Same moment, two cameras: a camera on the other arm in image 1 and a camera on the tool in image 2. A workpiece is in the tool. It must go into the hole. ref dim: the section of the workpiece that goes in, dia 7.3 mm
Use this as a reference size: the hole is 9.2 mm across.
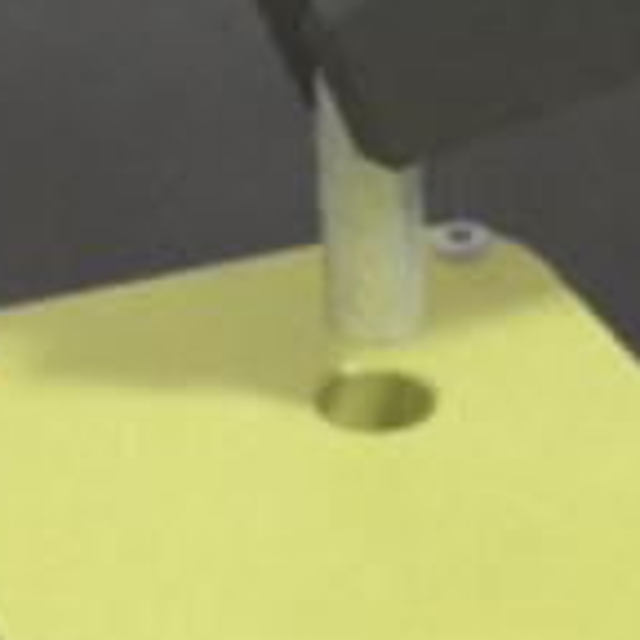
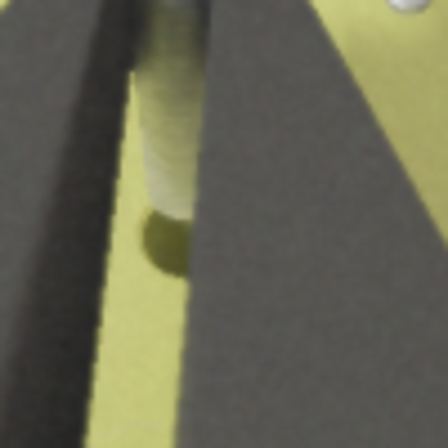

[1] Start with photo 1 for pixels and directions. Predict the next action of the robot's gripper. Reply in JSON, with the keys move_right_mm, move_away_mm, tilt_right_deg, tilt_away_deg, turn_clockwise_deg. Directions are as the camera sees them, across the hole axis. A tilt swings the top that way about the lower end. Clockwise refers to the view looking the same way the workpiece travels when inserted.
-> {"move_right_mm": -0.1, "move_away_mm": 0.0, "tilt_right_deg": 1, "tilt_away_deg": 0, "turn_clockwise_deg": 0}
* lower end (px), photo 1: x=374, y=324
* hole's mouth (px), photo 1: x=374, y=396
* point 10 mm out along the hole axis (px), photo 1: x=373, y=283
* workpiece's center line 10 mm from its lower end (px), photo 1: x=371, y=206
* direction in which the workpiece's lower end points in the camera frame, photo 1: [0.02, 0.85, 0.52]
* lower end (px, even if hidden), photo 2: x=189, y=188
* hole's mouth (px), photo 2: x=194, y=230
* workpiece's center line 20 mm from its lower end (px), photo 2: x=176, y=37
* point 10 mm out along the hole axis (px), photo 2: x=187, y=163
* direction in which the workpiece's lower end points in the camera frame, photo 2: [0.01, 0.73, 0.69]
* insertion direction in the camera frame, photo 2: [0.02, 0.72, 0.69]
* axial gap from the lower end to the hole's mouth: 6.5 mm
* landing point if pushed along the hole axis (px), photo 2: x=193, y=231
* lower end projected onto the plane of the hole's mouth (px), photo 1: x=375, y=396
